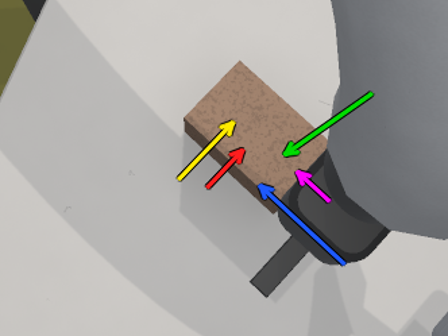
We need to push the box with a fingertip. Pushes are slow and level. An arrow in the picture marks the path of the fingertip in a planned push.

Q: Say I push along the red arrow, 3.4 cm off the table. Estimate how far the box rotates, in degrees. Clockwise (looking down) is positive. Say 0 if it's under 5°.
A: 0
